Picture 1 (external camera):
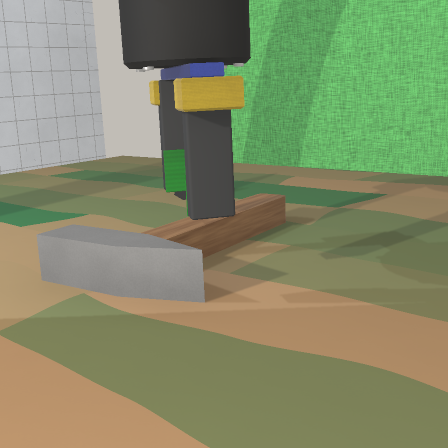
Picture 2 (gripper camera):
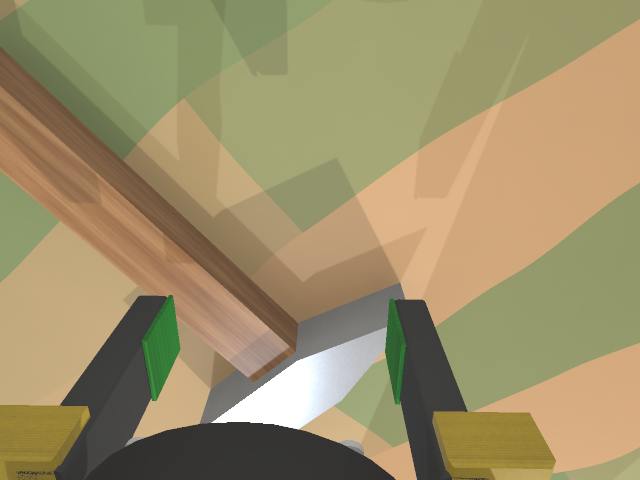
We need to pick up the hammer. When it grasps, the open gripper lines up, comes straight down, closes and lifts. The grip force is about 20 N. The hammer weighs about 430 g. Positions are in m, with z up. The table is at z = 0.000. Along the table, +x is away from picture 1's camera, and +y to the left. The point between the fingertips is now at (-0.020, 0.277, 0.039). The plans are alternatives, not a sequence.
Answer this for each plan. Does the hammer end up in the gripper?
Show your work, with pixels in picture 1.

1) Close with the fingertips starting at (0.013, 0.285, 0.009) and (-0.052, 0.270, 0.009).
Open fingertips: (187, 241) and (212, 274)
Their height above the table: 0.009 m
Way in: a finger hits the hammer at (191, 247).
Answer: No

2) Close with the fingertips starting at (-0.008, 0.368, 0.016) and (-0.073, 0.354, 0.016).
Open fingertips: (34, 247) and (20, 284)
Their height above the table: 0.016 m
Way in: clear.
The fingers overlap it by 0.010 m from their tips.
They meet a corner or a slope.
That's too steep for friction to hold.
Answer: No
